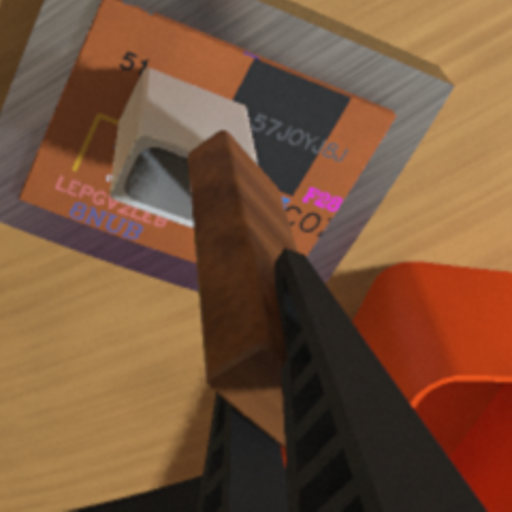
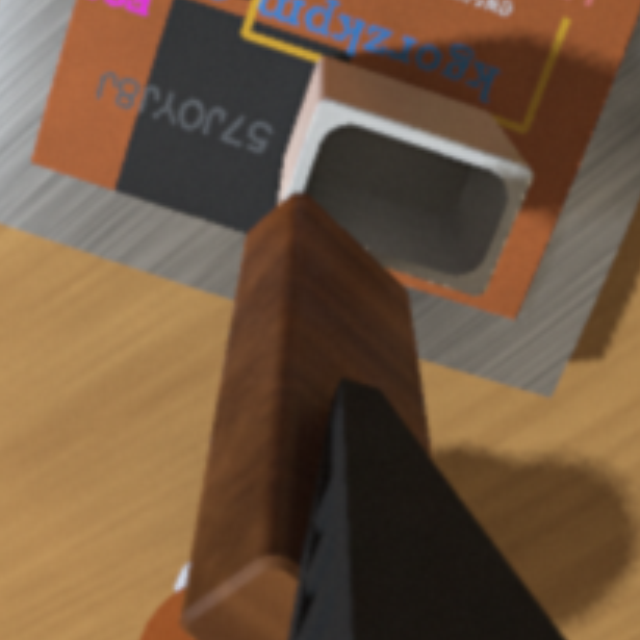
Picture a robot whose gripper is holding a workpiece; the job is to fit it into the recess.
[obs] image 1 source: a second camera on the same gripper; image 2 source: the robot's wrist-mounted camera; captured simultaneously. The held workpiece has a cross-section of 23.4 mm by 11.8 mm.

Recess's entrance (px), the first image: [184, 188]
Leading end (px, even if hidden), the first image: [234, 174]
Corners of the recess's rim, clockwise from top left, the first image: [144, 141], [251, 181], [221, 231], [118, 194]
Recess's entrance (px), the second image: [404, 201]
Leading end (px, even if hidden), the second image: [328, 267]
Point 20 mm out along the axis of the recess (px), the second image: [416, 247]
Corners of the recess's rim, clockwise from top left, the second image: [329, 114], [517, 178], [475, 283], [290, 224]
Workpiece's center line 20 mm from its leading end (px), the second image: [327, 336]
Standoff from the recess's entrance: 4.8 mm
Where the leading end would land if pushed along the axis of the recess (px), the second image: [327, 255]
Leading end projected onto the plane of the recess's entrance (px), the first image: [232, 163]
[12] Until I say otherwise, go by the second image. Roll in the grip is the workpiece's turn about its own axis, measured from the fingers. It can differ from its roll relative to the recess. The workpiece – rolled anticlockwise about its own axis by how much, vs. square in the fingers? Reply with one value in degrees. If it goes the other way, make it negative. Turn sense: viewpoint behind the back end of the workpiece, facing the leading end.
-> -27.2
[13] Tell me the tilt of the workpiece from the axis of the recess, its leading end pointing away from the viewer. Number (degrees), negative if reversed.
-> -4.9
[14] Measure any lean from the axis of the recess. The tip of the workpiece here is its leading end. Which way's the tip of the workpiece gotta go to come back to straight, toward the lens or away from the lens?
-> Away
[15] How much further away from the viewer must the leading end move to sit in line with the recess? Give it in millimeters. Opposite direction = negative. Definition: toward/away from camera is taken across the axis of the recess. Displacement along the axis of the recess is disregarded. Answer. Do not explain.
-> -6.7
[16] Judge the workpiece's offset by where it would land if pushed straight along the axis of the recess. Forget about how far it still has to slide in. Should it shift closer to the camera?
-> Yes
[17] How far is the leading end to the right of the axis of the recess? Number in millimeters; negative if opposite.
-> -11.9
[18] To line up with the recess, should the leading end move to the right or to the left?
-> Right
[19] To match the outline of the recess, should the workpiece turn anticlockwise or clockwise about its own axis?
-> Anticlockwise
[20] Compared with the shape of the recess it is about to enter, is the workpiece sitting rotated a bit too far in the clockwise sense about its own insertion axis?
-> Yes
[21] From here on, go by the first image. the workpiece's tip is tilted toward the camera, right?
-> no
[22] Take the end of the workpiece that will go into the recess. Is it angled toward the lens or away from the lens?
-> Away from the lens
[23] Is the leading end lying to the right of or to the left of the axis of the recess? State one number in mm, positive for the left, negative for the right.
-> -12.2
